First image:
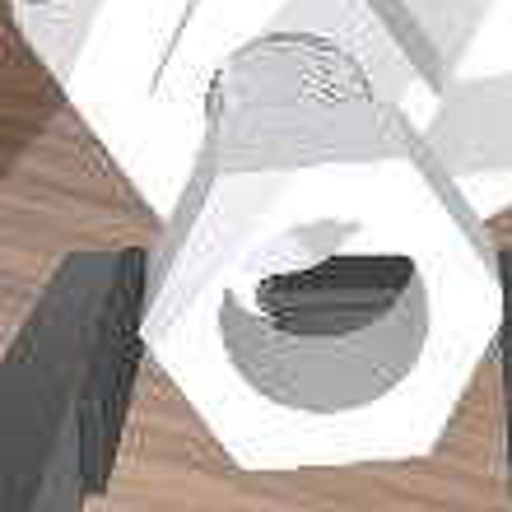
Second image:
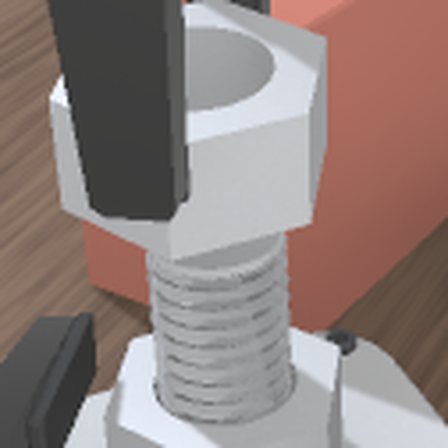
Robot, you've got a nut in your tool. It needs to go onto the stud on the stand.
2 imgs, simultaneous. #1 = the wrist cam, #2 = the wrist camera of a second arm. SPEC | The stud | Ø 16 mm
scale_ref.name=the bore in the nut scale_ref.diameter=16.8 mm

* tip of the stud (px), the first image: (275, 198)
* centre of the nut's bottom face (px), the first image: (319, 248)
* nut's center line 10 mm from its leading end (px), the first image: (323, 298)
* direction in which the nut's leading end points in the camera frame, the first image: [-0.06, -0.26, 0.96]
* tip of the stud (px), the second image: (215, 233)
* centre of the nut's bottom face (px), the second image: (199, 176)
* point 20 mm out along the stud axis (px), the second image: (204, 72)
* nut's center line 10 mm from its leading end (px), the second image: (194, 97)
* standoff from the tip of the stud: 0.98 cm
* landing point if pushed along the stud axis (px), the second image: (204, 254)
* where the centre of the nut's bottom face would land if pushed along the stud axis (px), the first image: (324, 199)
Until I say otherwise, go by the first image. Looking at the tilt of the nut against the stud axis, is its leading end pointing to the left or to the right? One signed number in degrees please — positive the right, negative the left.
-4
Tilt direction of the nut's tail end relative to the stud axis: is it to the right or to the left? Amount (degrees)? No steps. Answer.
4 degrees right
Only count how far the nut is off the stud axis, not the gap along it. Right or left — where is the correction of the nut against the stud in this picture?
Left
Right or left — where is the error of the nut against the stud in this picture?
Right
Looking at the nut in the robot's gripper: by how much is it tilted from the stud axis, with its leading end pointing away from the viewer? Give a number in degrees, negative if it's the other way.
3
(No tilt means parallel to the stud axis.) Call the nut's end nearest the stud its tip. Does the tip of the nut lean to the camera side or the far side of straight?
It leans to the far side, by 3°.
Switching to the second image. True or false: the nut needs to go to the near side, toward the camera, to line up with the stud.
False
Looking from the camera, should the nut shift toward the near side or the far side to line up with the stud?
Far side
